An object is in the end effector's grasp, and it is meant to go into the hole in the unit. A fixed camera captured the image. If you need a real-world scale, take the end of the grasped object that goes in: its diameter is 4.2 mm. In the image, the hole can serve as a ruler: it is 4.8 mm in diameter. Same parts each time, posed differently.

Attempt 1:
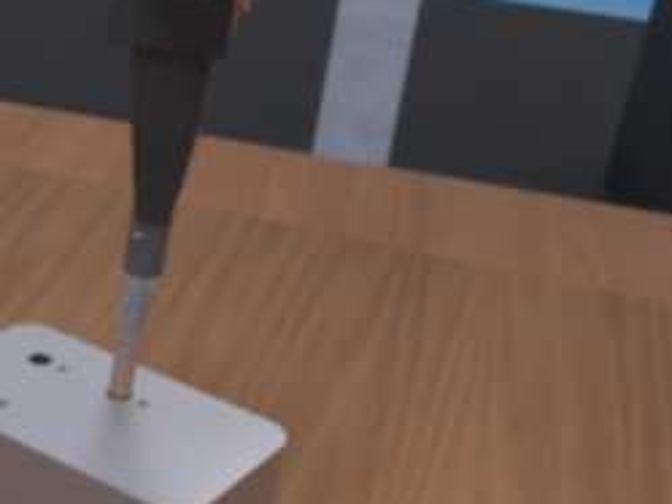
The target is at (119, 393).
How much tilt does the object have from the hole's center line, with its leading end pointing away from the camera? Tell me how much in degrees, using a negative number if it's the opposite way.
1
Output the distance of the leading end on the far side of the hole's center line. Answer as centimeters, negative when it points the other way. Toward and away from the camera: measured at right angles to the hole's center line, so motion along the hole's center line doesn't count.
0.02
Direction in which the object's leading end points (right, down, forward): [-0.15, 0.87, 0.48]
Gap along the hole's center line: 0.03 cm

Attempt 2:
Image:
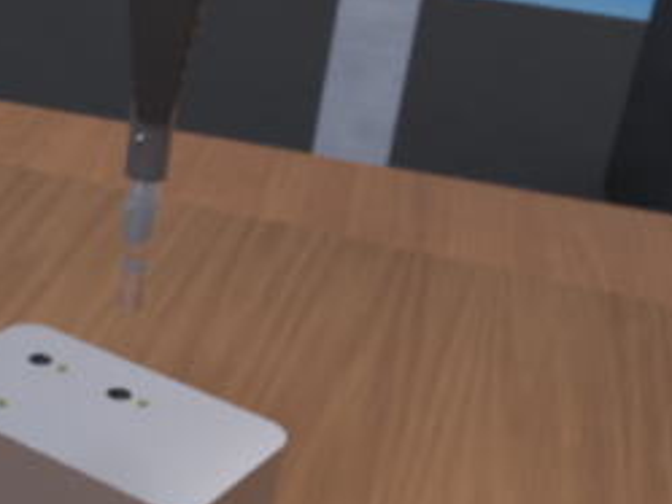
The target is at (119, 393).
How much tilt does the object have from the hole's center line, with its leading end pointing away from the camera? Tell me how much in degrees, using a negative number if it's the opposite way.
0
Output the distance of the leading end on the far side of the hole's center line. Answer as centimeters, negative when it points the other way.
0.00
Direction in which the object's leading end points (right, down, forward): [-0.09, 0.88, 0.46]
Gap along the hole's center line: 1.75 cm

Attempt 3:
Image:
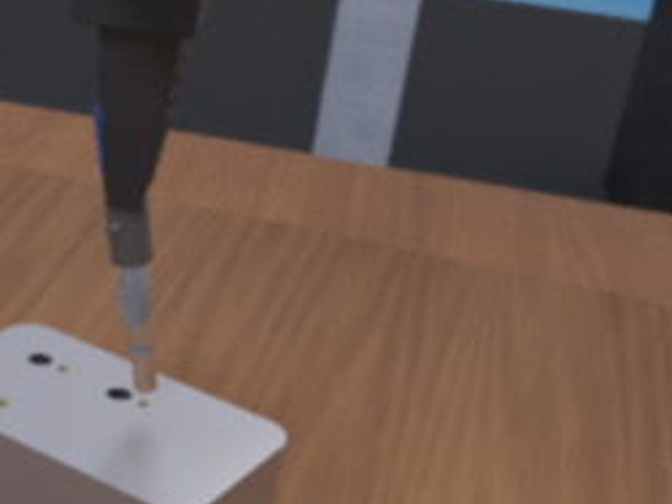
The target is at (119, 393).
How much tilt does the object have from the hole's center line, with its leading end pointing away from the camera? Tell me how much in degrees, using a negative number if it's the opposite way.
2
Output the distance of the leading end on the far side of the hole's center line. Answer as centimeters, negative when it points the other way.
-0.61
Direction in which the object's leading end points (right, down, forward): [0.11, 0.88, 0.47]
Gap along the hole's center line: 0.54 cm

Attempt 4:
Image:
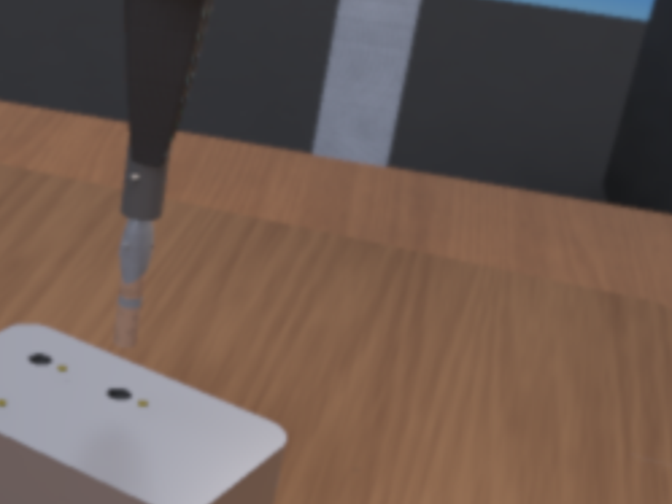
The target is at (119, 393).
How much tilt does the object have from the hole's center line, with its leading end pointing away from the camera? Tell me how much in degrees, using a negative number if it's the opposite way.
0
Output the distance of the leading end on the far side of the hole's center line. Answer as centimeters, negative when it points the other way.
0.00
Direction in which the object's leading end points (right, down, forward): [-0.10, 0.88, 0.46]
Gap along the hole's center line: 1.06 cm

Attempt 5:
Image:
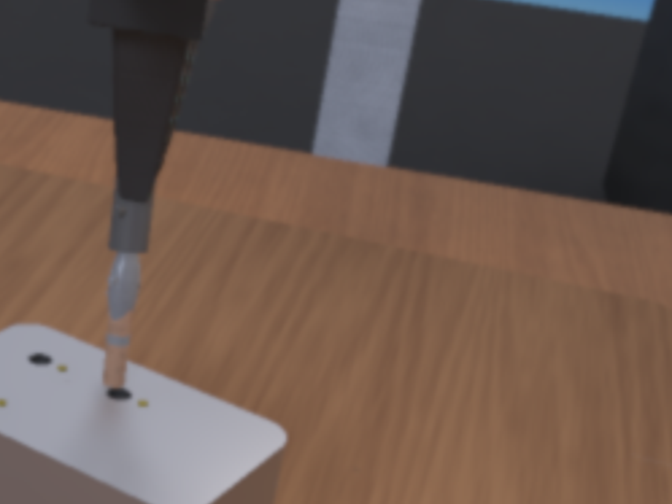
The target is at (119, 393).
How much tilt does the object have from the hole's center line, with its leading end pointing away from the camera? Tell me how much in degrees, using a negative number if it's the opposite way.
-13
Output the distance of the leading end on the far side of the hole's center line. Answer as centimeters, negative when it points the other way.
0.22
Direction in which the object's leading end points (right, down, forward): [-0.10, 0.96, 0.25]
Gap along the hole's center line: 0.06 cm

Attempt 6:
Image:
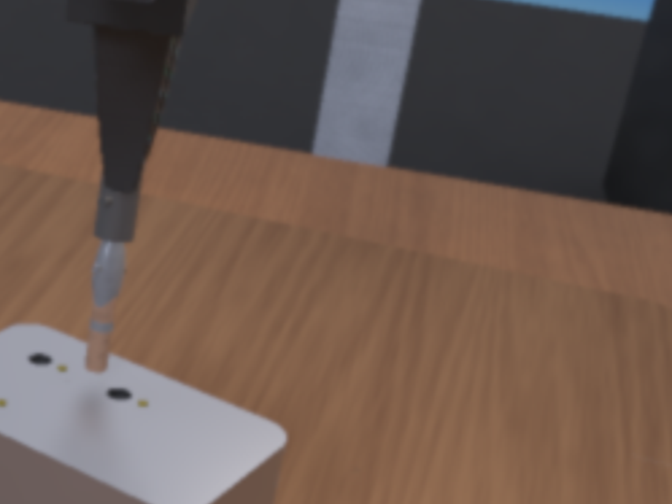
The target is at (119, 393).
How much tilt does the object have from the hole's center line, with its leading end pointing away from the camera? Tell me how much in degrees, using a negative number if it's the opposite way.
-7
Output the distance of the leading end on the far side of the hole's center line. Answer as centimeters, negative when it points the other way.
0.27
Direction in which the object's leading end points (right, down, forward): [-0.12, 0.93, 0.35]
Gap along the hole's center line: 0.32 cm

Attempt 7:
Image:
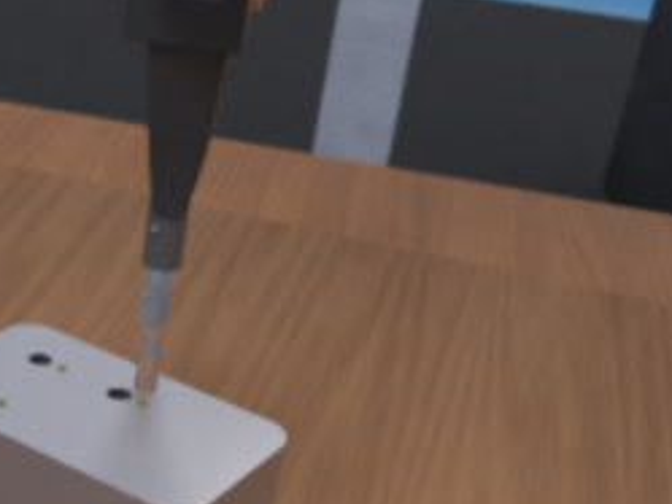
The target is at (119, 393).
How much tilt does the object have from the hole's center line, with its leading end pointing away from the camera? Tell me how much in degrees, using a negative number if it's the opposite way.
-1
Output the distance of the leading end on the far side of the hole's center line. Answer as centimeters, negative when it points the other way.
0.32
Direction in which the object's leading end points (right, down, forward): [-0.10, 0.89, 0.45]
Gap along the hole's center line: 0.02 cm

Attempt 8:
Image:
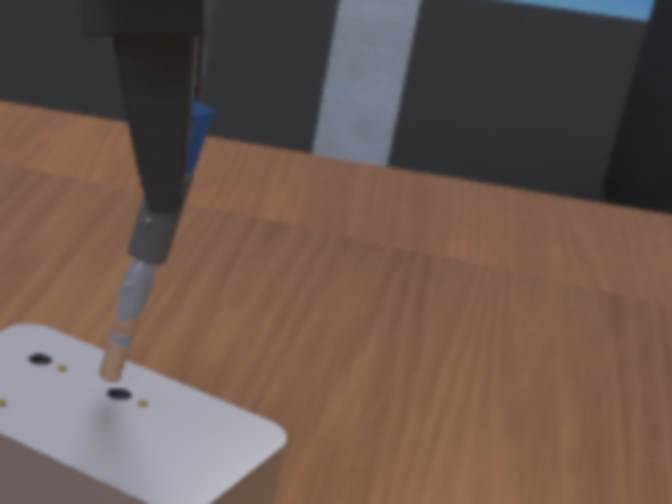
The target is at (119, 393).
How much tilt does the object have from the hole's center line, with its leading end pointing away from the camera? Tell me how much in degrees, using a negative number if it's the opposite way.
1
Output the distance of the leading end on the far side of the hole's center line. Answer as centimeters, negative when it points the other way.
0.01
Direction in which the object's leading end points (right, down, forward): [-0.25, 0.85, 0.47]
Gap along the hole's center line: 0.33 cm
